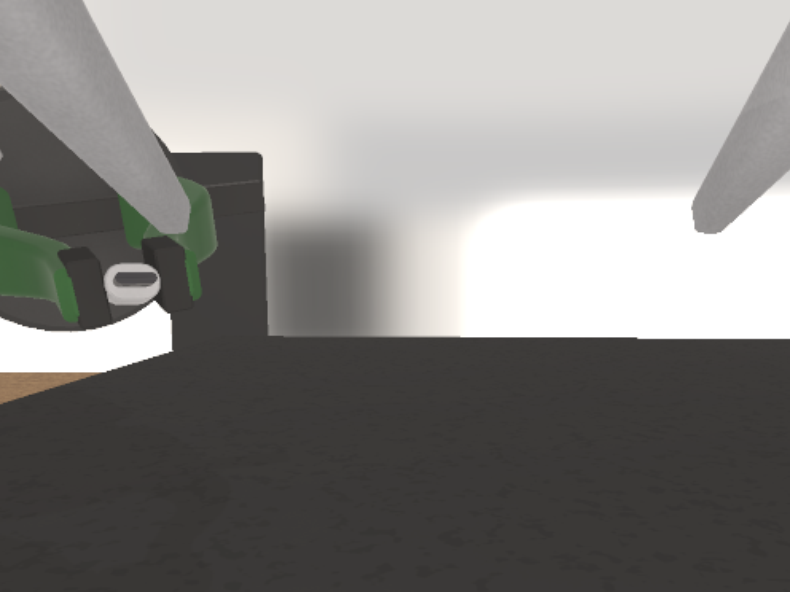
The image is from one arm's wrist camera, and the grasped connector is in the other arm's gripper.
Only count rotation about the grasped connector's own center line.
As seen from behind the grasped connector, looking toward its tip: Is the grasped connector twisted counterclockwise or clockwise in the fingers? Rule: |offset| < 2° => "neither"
counterclockwise
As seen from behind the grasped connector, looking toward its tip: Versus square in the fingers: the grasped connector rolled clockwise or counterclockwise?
counterclockwise
